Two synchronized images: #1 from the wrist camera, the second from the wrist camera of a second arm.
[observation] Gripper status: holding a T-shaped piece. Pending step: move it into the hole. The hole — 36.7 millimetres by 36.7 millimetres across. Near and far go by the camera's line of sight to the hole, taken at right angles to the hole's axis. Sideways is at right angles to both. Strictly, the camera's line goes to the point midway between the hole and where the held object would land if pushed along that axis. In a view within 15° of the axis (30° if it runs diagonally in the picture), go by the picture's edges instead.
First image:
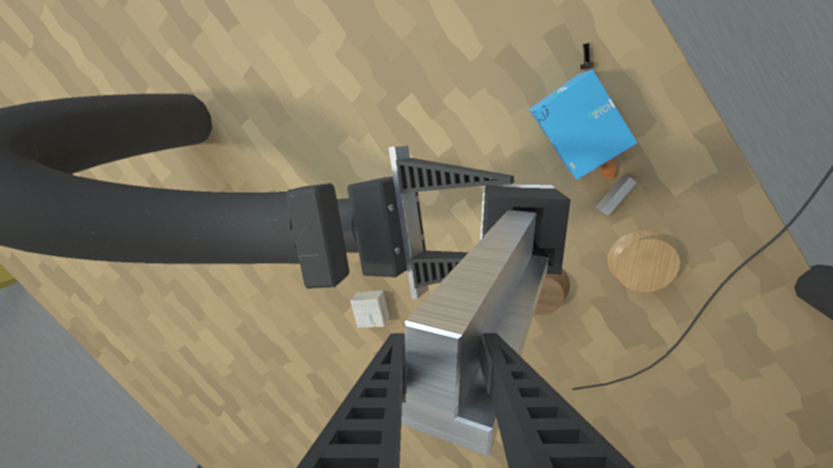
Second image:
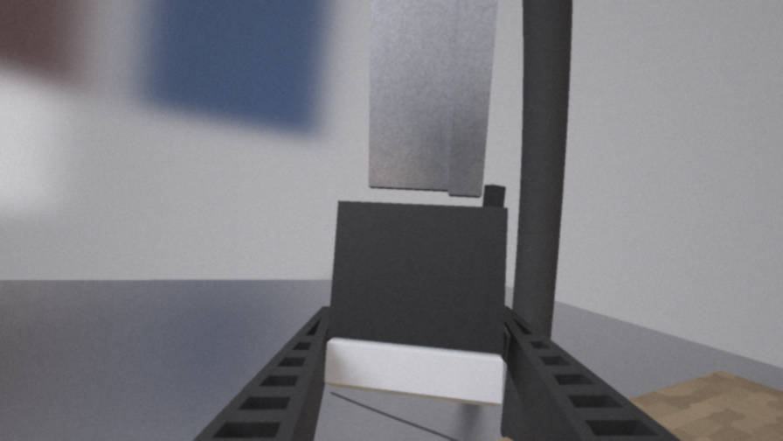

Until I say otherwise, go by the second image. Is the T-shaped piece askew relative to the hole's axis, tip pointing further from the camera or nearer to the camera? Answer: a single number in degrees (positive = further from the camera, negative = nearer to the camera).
18
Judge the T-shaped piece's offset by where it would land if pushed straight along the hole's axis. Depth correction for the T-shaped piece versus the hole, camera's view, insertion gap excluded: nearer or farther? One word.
farther
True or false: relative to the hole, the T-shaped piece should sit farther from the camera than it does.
True
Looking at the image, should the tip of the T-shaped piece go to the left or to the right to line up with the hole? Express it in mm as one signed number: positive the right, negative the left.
0.5
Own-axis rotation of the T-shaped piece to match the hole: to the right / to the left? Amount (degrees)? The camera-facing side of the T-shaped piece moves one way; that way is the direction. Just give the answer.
Right, 1°
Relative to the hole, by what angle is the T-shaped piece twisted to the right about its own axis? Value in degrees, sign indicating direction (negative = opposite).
-1
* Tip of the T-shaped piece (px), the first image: (519, 239)
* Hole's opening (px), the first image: (525, 236)
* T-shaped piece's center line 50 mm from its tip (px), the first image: (500, 270)
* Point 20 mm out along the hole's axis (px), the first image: (531, 247)
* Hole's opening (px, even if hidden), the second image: (424, 213)
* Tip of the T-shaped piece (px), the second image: (424, 188)
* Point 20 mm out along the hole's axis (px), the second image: (427, 156)
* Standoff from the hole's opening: 8.0 mm
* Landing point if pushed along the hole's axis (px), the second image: (423, 211)
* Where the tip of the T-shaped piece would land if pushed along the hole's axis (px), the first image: (517, 236)
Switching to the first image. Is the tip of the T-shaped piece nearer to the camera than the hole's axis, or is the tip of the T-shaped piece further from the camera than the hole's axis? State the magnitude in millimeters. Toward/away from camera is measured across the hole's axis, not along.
Nearer, 2.6 mm
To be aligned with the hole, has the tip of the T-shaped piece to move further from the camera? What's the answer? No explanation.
Yes
